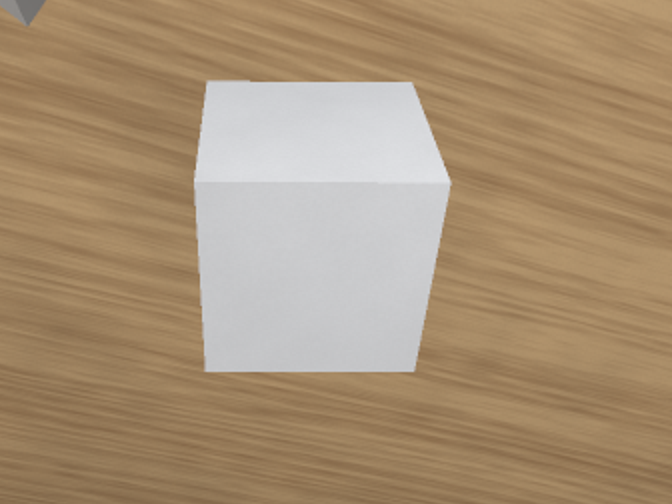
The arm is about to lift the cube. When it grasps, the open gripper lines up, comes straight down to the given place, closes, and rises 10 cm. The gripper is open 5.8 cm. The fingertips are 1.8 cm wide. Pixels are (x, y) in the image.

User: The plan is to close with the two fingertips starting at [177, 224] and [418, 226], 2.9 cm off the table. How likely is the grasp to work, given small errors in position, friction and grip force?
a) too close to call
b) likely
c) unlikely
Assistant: a
